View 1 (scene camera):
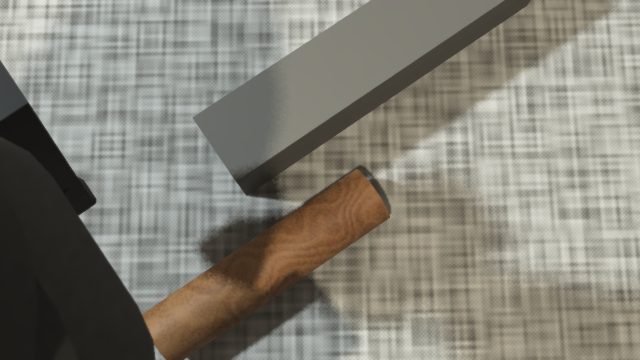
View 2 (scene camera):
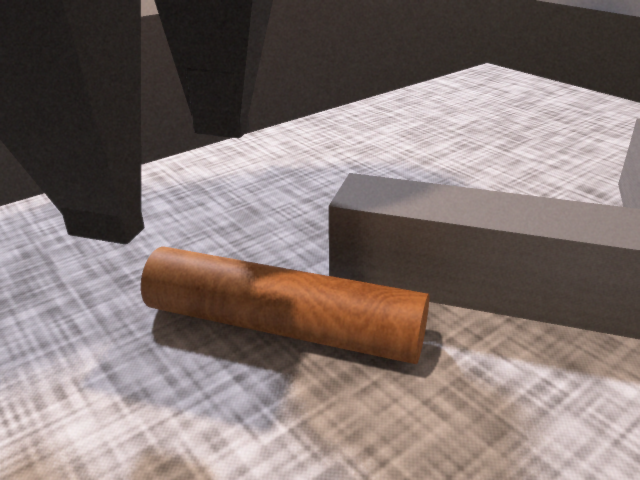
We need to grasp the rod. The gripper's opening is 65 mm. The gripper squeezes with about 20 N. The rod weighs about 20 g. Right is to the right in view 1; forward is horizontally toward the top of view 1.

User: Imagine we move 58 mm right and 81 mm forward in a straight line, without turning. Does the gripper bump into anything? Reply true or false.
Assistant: false
